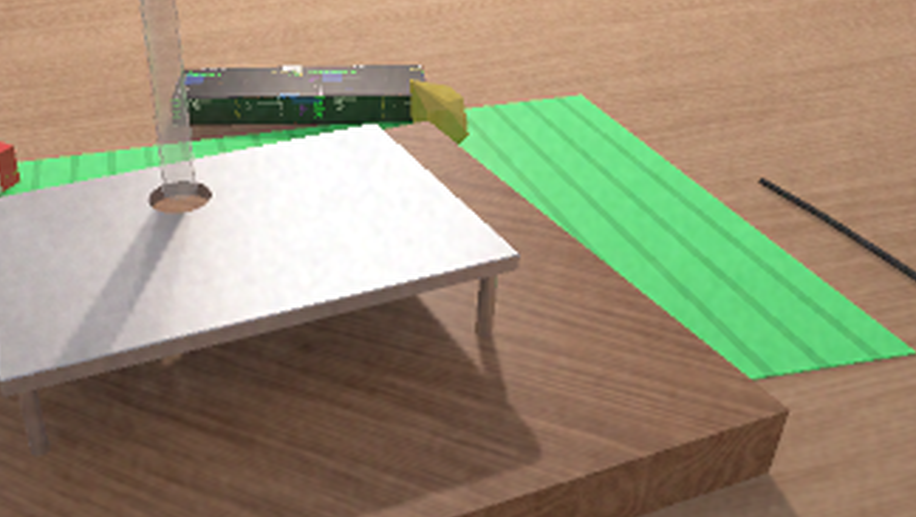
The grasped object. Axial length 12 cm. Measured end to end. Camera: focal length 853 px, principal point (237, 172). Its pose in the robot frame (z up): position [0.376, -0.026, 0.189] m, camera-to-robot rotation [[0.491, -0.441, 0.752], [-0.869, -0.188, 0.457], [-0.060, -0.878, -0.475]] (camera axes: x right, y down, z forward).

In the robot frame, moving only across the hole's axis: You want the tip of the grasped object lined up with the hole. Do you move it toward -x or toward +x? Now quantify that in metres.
-x, 0.002 m
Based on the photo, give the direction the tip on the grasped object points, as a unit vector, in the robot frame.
[0.00, -0.01, -1.00]
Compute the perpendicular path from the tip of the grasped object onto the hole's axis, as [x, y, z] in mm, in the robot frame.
[-2.1, -1.3, 0.0]
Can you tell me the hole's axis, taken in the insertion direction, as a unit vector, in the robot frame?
[0.00, 0.00, -1.00]
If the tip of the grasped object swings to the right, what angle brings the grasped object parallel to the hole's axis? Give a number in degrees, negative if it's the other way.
0
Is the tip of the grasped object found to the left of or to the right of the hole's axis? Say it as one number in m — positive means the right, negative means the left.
0.000
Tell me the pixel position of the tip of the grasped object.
(180, 191)
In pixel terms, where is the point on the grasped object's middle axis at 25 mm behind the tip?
(172, 121)
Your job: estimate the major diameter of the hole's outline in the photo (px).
64 px
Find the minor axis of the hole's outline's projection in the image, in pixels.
32 px
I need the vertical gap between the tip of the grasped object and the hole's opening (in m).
0.001 m
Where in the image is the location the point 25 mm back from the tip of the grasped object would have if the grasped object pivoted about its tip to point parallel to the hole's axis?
(172, 121)
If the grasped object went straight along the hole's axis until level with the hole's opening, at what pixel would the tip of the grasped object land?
(180, 193)
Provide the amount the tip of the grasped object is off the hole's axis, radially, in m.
0.002 m
